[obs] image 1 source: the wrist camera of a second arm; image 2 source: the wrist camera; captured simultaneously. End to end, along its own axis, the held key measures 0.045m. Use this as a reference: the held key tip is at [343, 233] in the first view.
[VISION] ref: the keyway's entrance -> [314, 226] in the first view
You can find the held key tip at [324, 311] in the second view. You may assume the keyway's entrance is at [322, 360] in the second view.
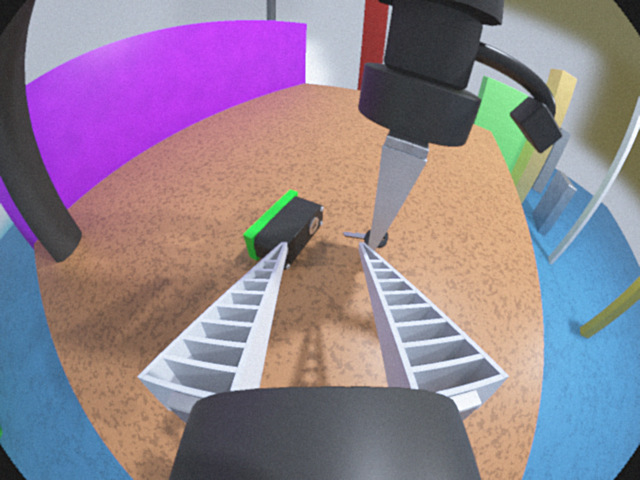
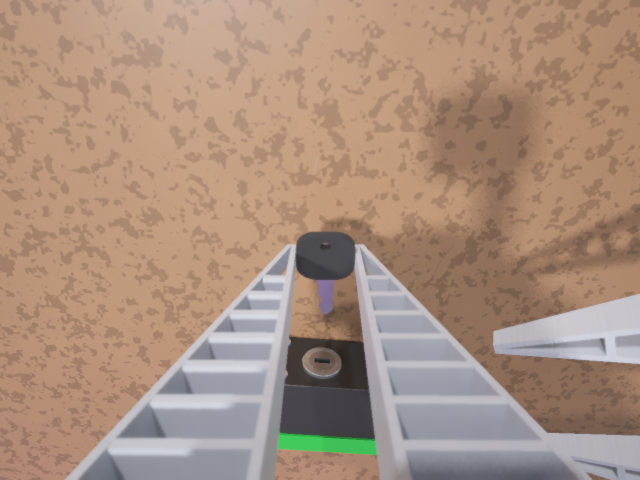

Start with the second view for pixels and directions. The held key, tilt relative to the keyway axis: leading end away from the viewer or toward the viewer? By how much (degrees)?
away, 15 degrees
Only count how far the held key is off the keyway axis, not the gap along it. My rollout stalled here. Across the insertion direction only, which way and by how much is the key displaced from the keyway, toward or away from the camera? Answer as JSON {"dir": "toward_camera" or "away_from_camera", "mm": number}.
{"dir": "toward_camera", "mm": 3.8}
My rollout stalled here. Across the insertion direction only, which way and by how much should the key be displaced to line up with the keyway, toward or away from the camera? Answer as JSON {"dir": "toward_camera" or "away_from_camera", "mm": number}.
{"dir": "away_from_camera", "mm": 3.8}
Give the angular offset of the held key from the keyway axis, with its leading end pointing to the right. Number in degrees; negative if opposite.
3
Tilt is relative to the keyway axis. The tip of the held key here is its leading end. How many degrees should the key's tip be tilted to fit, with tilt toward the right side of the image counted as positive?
-3°
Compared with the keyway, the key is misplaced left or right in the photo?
Left
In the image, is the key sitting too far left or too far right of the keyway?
Left
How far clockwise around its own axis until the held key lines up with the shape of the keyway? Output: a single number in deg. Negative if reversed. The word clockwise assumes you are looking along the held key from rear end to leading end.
0
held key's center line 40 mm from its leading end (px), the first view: [382, 239]
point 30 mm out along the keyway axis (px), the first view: [340, 236]
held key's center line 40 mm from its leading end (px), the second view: [325, 244]
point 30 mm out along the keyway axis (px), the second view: [328, 310]
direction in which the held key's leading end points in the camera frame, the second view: [0.00, 0.74, 0.67]
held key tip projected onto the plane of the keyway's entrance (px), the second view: [318, 366]
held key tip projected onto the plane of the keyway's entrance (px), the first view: [315, 222]
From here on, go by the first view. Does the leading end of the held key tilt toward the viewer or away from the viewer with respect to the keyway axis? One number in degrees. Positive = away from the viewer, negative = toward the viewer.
8
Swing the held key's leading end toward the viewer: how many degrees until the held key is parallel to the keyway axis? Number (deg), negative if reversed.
8
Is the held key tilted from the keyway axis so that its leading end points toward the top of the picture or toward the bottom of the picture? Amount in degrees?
down, 13 degrees
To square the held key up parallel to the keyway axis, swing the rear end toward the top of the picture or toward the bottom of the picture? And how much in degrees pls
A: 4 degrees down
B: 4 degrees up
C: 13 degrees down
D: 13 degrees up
C
